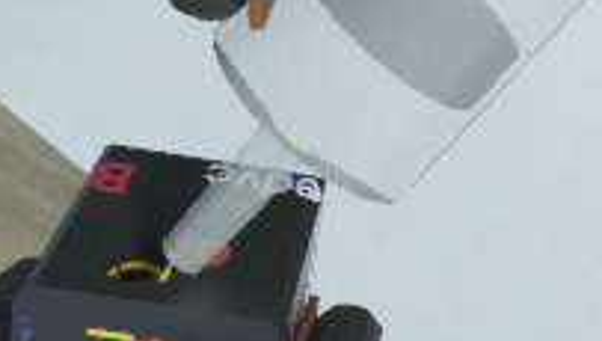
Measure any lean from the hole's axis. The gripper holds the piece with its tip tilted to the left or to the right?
The tip is tilted to the left.
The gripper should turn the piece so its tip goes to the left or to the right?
So the tip goes to the right.
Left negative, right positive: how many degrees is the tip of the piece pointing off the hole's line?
-34°
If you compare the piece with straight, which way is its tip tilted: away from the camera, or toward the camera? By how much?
Toward the camera, 4 degrees
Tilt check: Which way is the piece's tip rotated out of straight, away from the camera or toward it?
The tip is rotated 4° toward the camera.
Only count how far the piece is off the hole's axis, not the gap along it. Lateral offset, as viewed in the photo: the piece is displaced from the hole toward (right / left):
Right
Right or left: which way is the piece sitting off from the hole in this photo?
right
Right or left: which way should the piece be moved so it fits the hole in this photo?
left
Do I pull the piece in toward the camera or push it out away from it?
Push it out away from the camera, 1.2 mm.
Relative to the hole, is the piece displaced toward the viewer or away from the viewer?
Toward the viewer
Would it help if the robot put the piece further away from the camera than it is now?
Yes
